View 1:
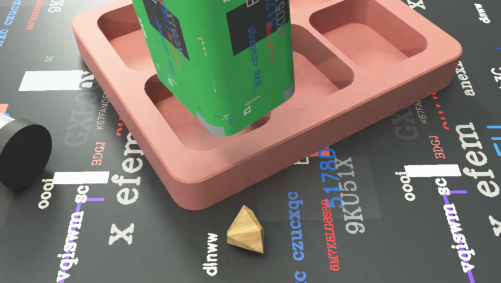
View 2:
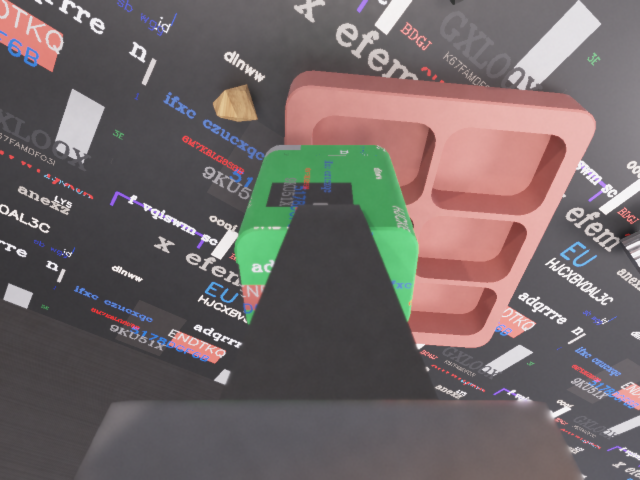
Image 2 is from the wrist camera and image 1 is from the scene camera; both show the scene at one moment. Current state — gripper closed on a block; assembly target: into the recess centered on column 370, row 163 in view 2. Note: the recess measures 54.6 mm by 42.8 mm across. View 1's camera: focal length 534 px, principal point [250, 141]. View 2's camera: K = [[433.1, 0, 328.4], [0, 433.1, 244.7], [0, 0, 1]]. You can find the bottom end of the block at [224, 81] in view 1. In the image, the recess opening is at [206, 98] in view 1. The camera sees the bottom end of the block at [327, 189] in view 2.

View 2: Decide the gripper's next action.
Tilt the block's tail end 7° further from the camera, pivoting on its leading end. Turn it 5° clockwise, as seen from its tail end. Shift the block 18.7 mm to the right and 3.1 mm further from the camera. Then push it straight in.
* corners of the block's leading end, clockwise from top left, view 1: [153, 72], [226, 30], [300, 91], [221, 142]
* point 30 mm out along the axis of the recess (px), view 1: [201, 45]
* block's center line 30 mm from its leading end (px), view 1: [211, 21]
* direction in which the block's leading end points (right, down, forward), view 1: [0.11, 0.61, 0.78]
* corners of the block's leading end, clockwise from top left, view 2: [264, 145], [390, 145], [383, 228], [271, 228]
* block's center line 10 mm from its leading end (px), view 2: [327, 200]
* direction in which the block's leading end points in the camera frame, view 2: [0.00, -0.54, 0.84]
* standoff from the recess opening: 25.3 mm
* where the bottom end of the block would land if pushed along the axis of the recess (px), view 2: [328, 159]
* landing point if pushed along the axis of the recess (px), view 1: [226, 125]
